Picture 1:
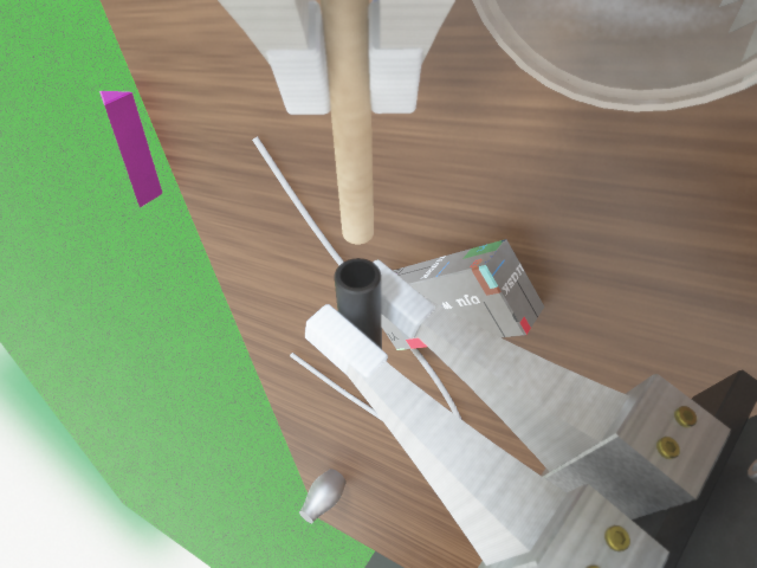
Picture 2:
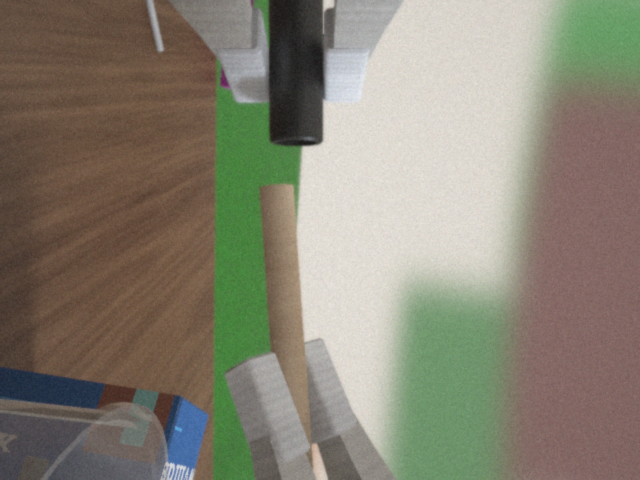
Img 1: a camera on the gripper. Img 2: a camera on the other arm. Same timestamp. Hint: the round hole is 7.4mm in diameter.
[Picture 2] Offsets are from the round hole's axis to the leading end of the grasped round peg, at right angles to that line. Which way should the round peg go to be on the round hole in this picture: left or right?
right
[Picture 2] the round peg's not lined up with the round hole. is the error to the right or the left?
to the left
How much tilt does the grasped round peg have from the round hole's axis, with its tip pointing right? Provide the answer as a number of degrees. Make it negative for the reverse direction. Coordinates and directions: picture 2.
-3.8
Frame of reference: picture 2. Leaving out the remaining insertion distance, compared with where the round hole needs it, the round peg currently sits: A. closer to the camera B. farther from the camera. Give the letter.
B
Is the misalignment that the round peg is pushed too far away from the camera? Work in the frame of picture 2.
Yes
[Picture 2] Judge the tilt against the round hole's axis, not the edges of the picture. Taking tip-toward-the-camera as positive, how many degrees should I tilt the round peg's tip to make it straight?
3.8 degrees
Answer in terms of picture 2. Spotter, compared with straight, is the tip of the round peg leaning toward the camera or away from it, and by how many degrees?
Away from the camera, 3.8°
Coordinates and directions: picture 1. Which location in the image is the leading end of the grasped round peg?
(358, 231)
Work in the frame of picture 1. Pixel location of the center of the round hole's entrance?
(357, 274)
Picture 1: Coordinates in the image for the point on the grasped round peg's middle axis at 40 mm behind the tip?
(348, 60)
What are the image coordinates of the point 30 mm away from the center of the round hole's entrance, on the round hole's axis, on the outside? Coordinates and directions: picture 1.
(351, 160)
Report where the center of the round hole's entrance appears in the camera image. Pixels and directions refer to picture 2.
(296, 143)
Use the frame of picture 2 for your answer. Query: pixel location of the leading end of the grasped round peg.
(276, 186)
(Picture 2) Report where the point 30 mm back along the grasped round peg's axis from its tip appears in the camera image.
(287, 345)
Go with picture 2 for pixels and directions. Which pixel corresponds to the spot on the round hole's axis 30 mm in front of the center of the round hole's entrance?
(296, 306)
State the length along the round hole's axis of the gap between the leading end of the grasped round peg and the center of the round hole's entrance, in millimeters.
7.7 mm
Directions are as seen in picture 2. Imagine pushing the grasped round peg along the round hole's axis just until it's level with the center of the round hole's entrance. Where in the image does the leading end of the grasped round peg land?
(276, 145)
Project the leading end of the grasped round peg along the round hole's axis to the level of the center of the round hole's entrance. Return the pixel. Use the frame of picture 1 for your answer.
(359, 257)
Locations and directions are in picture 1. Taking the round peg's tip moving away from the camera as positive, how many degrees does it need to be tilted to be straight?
-5.4°
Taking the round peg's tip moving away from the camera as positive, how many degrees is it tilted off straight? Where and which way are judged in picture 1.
5.4°
